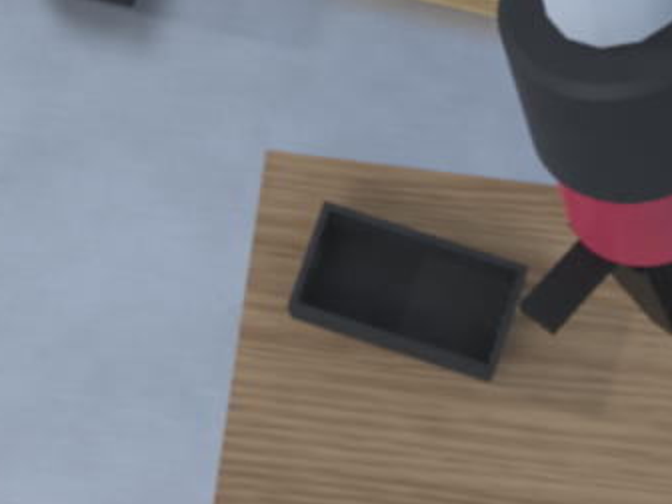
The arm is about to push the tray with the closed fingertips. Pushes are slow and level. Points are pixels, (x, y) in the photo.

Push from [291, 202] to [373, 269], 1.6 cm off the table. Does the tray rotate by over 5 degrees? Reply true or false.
false

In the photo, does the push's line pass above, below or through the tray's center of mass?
Through it

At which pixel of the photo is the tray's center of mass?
[407, 294]
